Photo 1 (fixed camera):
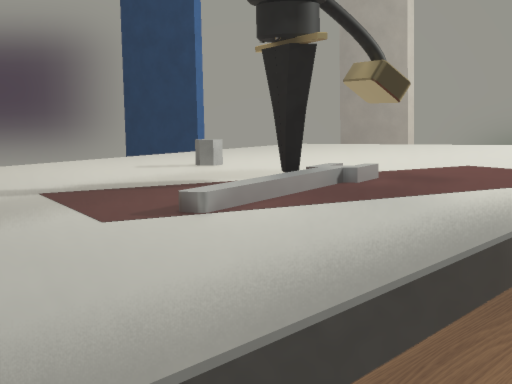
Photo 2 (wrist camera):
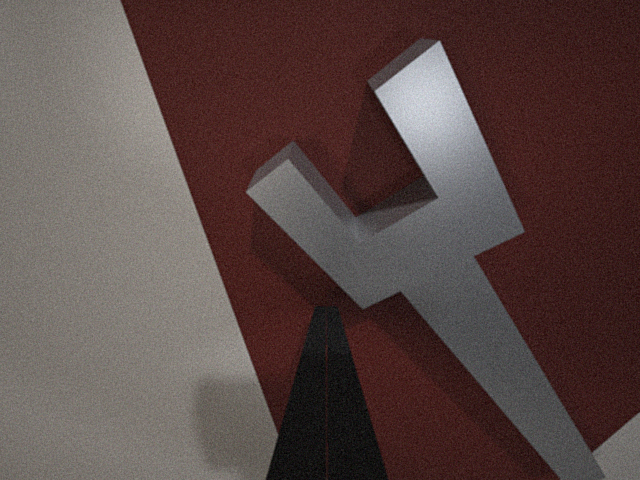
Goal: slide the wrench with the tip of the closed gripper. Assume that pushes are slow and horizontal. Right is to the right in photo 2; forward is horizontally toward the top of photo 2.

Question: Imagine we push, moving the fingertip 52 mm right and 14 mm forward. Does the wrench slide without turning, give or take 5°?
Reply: No.
